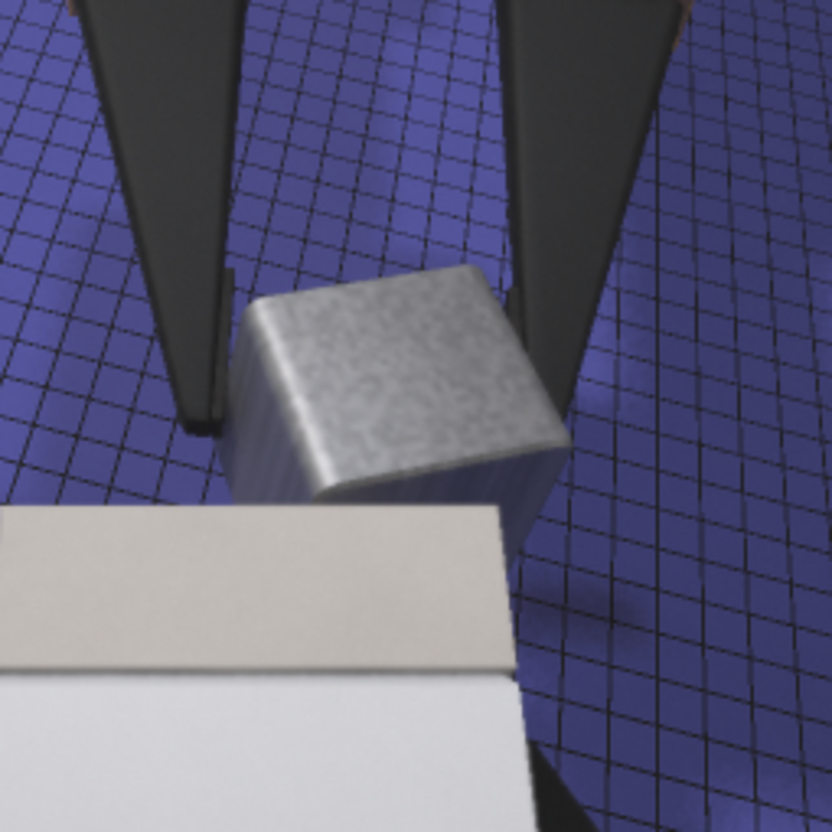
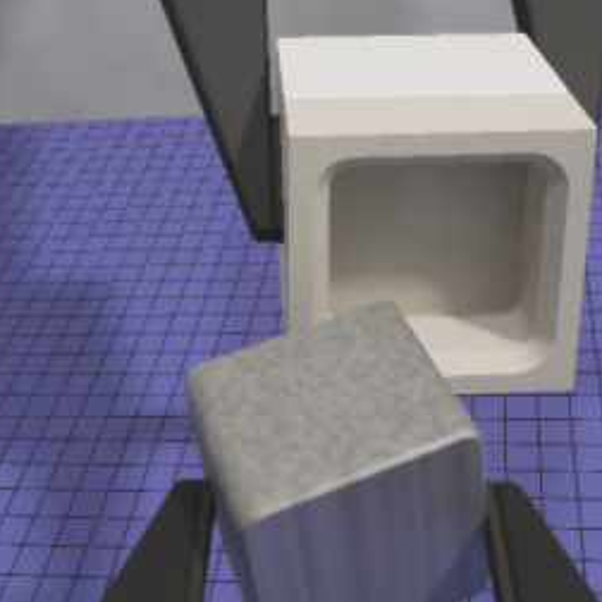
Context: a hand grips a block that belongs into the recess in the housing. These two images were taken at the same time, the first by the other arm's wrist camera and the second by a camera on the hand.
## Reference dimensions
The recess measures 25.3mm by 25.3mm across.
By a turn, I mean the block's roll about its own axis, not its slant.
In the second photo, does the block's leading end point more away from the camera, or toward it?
away
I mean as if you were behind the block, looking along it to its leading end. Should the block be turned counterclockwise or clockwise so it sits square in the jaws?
clockwise
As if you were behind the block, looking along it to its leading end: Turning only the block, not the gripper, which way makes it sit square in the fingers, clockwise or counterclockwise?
clockwise
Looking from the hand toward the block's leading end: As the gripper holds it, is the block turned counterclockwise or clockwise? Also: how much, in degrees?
counterclockwise, 7°
